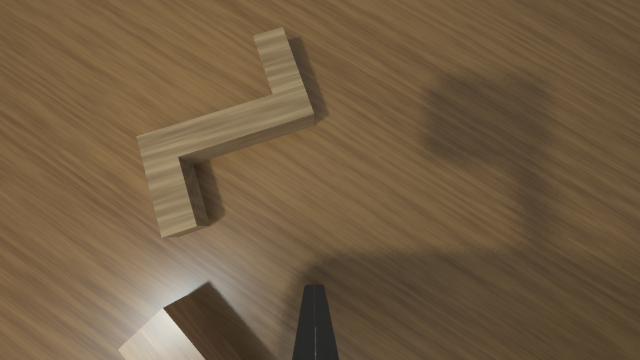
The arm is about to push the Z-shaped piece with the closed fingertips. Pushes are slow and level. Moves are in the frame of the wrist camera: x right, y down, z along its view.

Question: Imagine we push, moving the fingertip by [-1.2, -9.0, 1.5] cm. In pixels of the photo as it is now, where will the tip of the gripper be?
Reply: [291, 106]

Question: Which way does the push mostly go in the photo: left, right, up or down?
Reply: up

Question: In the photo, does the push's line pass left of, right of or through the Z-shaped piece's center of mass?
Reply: Right of it

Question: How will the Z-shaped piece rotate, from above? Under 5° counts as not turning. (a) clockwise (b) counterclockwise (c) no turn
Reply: b
